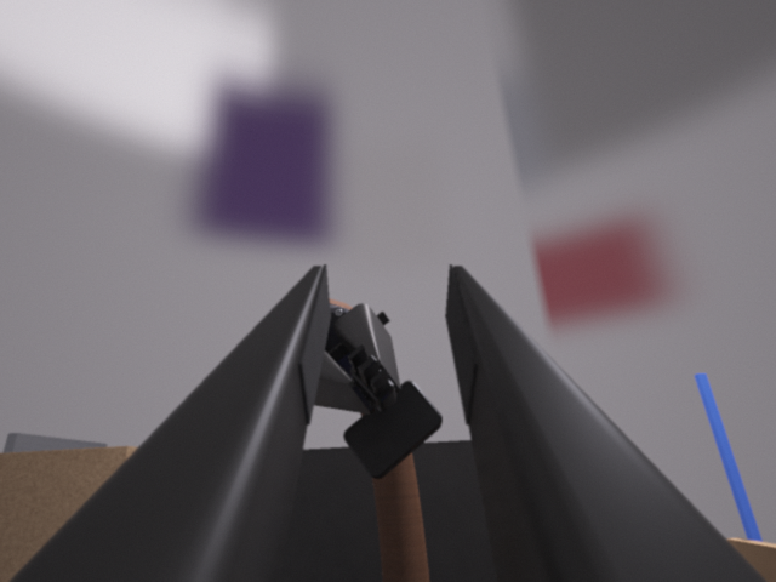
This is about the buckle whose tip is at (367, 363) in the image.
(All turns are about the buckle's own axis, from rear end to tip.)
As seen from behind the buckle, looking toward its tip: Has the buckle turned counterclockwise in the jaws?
no
